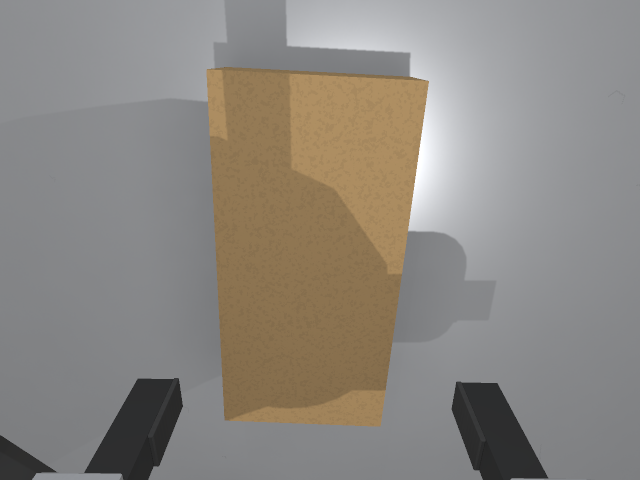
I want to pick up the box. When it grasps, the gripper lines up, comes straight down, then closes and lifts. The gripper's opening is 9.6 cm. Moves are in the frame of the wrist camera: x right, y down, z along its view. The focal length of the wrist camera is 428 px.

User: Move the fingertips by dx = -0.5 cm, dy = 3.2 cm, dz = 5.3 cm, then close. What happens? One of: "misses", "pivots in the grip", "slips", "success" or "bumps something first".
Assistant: misses

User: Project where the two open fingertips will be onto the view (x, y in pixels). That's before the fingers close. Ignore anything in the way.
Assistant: (207, 419) and (408, 422)
